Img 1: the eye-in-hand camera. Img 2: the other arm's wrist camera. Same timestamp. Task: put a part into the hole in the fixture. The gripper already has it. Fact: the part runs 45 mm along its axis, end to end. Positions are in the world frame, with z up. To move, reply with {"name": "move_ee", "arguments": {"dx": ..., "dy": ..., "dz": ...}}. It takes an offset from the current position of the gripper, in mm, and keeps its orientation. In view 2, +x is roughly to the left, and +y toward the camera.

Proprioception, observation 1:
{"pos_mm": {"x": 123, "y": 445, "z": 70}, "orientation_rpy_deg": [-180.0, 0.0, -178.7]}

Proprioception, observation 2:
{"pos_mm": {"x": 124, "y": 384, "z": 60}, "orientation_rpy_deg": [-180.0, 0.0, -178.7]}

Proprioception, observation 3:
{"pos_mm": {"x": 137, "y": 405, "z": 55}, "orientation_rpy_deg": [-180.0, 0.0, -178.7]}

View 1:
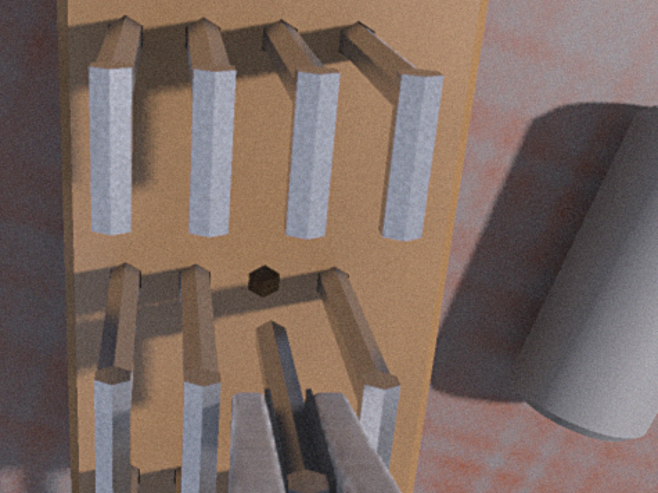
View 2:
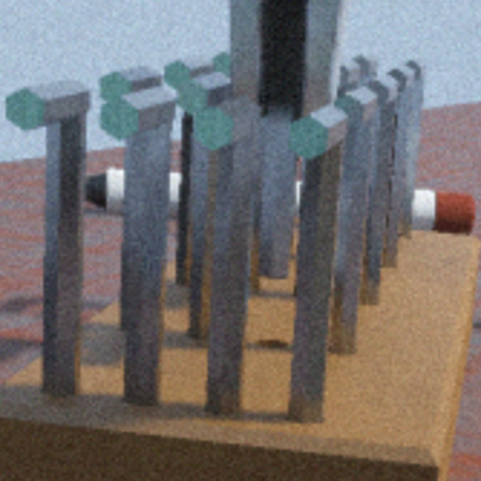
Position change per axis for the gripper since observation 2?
{"x": 13, "y": 21, "z": -5}

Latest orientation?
[-180.0, 0.0, -178.7]

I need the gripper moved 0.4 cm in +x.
{"name": "move_ee", "arguments": {"dx": 4, "dy": 0, "dz": 0}}
